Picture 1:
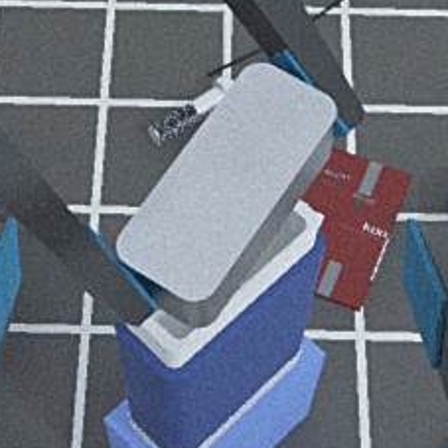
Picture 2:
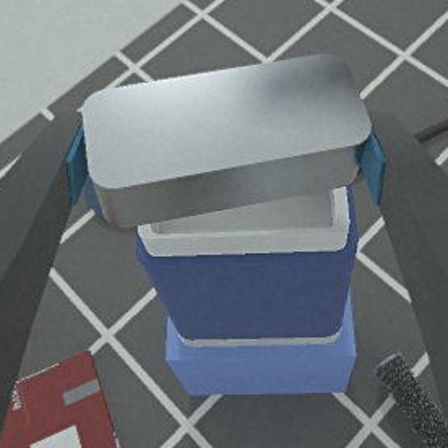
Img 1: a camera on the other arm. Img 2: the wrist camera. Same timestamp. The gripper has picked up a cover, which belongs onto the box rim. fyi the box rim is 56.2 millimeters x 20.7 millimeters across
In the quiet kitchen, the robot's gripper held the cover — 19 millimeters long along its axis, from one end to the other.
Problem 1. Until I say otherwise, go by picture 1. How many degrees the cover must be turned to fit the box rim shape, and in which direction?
12° clockwise

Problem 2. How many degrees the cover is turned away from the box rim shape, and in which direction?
12° counterclockwise

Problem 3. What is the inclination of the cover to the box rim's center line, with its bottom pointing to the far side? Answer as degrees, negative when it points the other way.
+4

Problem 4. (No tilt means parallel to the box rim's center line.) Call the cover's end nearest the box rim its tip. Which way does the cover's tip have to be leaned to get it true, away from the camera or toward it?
Toward

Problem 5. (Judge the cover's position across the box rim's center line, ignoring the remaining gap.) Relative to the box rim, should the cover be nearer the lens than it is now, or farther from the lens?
Nearer

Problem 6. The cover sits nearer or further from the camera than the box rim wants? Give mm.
Further, 2.2 mm.

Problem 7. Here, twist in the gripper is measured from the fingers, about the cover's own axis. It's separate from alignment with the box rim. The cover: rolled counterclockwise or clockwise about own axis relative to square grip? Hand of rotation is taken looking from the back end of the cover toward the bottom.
Counterclockwise

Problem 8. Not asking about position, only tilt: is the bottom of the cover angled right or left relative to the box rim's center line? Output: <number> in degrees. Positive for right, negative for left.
+3

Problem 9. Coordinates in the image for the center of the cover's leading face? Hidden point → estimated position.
(230, 211)

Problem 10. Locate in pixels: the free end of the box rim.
(222, 260)

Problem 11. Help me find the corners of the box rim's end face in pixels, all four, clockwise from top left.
(118, 301), (268, 172), (323, 219), (172, 355)

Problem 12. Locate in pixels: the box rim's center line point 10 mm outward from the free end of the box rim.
(223, 242)

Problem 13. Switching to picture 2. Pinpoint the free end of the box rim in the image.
(242, 200)

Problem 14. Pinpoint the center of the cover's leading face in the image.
(225, 161)

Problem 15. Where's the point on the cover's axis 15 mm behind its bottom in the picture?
(225, 127)

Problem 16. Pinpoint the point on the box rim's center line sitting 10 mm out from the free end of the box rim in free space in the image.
(239, 183)

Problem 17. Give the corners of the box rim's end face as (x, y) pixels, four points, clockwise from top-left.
(141, 171), (343, 162), (350, 232), (136, 239)

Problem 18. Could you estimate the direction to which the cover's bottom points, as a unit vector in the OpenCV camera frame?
[0.00, 0.54, 0.84]

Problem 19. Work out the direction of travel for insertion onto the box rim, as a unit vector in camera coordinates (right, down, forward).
[0.09, 0.52, 0.85]

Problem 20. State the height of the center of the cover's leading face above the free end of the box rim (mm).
22.6 mm

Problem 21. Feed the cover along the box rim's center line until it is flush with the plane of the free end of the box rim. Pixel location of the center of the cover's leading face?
(232, 202)

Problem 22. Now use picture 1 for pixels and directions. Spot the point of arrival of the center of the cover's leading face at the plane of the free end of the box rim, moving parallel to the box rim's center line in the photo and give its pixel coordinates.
(228, 252)
